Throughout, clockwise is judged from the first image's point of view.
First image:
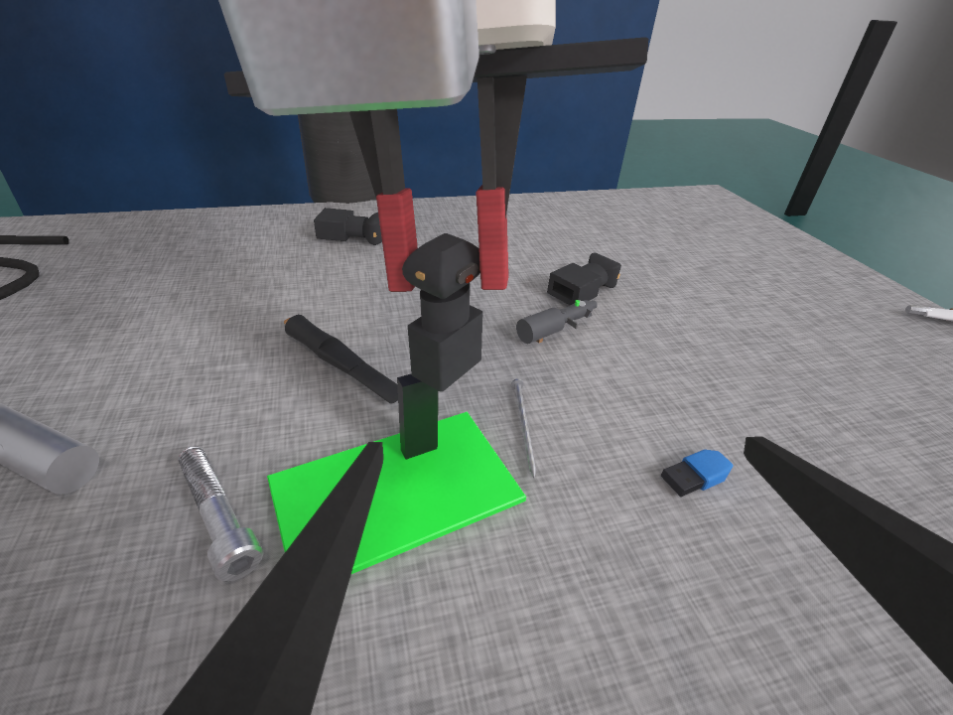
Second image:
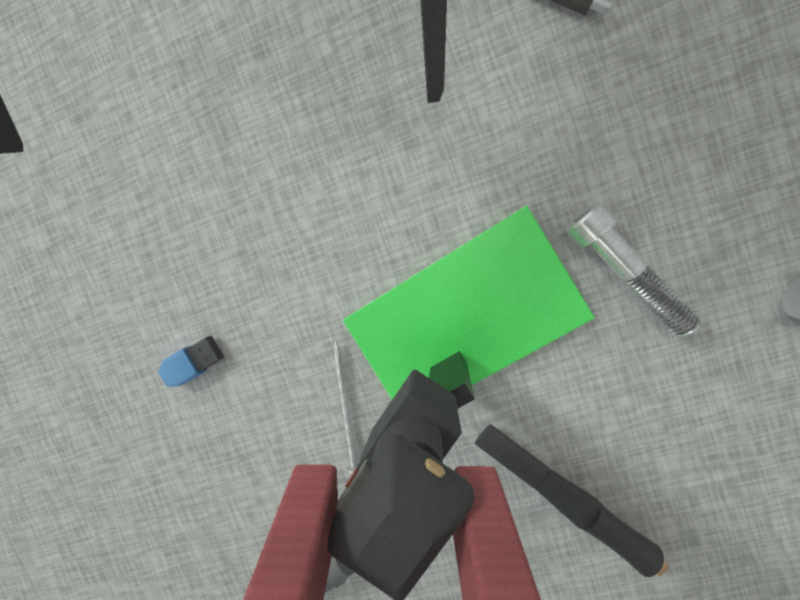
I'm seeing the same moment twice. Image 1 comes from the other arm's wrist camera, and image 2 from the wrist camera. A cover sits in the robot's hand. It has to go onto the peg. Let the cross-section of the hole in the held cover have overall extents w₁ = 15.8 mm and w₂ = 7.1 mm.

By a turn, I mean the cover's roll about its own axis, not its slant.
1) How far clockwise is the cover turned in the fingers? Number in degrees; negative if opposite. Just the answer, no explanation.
32.3
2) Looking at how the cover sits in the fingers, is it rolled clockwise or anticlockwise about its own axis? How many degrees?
32.3° clockwise
